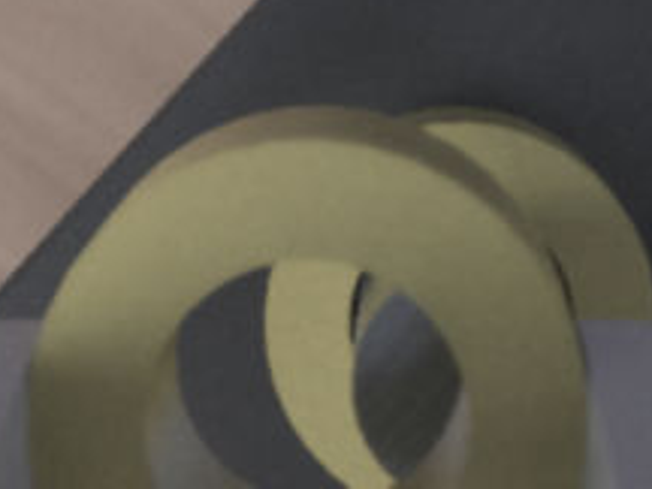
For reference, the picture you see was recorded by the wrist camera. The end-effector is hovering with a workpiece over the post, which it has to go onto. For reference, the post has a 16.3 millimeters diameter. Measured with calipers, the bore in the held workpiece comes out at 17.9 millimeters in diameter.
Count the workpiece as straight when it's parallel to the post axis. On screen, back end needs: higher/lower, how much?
Higher, 3°
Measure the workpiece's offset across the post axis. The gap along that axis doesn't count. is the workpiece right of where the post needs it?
no
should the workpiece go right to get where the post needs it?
yes
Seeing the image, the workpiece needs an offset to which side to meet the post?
The right
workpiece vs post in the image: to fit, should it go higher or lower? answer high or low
low
